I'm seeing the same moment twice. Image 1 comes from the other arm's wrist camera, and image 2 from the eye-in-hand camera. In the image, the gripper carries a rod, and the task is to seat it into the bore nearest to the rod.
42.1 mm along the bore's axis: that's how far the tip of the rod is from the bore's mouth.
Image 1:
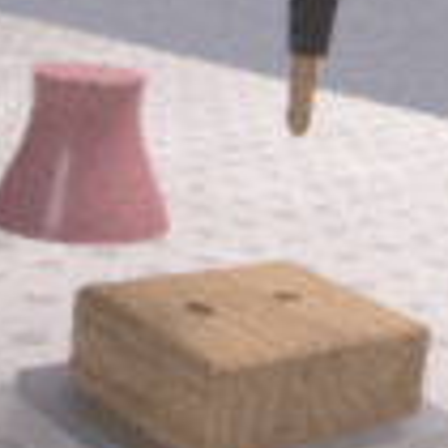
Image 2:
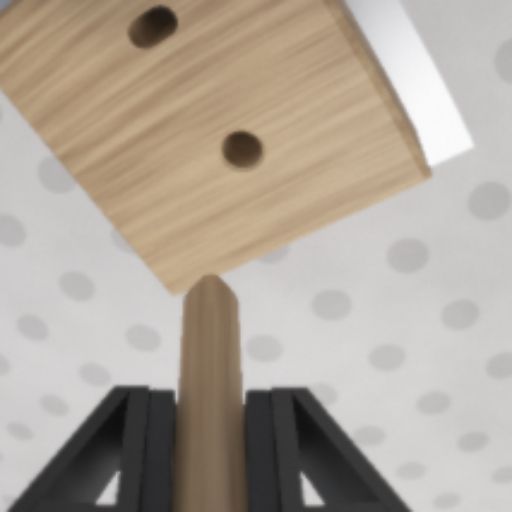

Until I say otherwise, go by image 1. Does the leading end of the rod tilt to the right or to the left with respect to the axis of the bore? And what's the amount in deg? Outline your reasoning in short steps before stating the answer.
Leading end at [297, 136]
10 mm back along its center line: [301, 97]
If it were straight, that would be at [301, 97]
The difference has a component of 0.6 px to the left
At about 3.97 px/mm, that's 0.6 / 3.97 = 0.2 mm
Its tail end leans asin(0.2 / 10) = 1° that way, so its leading end points to the right
Answer: Right, 1 degree
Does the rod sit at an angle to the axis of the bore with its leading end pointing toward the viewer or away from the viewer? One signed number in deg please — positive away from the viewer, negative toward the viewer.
-8
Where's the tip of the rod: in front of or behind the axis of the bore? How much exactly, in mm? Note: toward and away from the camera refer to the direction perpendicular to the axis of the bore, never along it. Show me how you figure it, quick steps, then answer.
Image 1: leading end at [297, 136], bore at [286, 296]
Image 2: leading end at [210, 284], bore at [241, 150]
Let g be the gap along the axis, d the offset away from image 1's camera, and s the offset to the right in image 1
s ≈ -1.9 mm
In image 1 it looks 40.2 mm out along the axis: 0.95 g + 0.31 d = 40.2
In image 2 it looks 0.5 mm across the axis (right is positive): 0.99 d + 0.1 s = 0.5
Solving: g = 42.1 mm, d = 0.7 mm
Answer: Behind, 0.7 mm
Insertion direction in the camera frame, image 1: [-0.12, 0.97, 0.21]
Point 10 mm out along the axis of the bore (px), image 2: [234, 176]
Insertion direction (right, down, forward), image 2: [0.14, -0.62, 0.77]
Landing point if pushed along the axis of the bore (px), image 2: [247, 142]
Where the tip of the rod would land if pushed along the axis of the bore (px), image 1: [279, 294]
